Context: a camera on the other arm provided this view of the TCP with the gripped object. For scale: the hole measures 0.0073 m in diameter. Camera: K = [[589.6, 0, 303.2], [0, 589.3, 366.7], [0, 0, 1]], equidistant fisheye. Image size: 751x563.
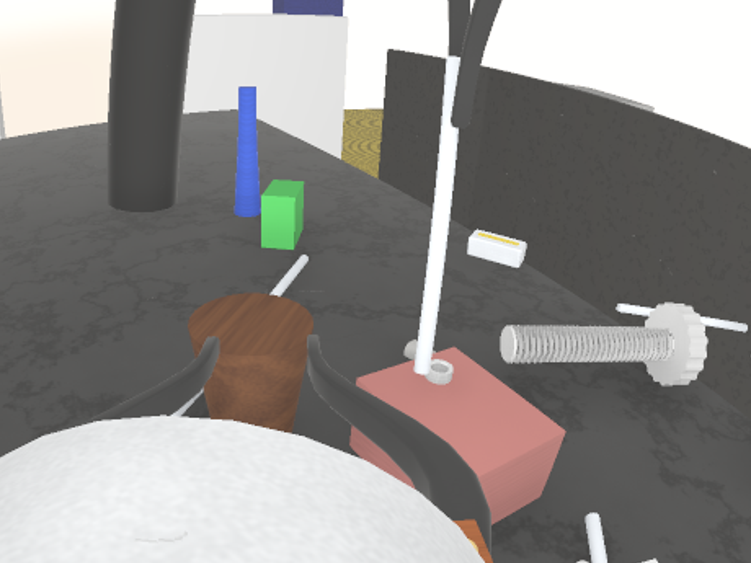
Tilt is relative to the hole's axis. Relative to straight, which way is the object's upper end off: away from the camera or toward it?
Its upper end is off away from the camera.

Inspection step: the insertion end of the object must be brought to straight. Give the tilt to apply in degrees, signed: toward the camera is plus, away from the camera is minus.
-8°

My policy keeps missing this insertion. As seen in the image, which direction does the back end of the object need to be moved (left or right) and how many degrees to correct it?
Right, 2 degrees

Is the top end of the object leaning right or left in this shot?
Left.

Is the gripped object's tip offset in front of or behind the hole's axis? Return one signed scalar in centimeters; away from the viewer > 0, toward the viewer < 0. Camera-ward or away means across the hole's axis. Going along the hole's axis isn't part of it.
-1.13

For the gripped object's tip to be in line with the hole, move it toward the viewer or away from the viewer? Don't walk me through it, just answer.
Away
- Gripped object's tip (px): (421,370)
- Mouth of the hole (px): (439,366)
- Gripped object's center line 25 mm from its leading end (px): (429,311)
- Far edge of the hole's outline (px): (440,362)
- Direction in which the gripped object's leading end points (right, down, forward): [-0.04, 0.90, 0.44]
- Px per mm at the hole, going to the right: 2.4
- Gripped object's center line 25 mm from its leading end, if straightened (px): (430,315)
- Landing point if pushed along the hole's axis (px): (420,378)
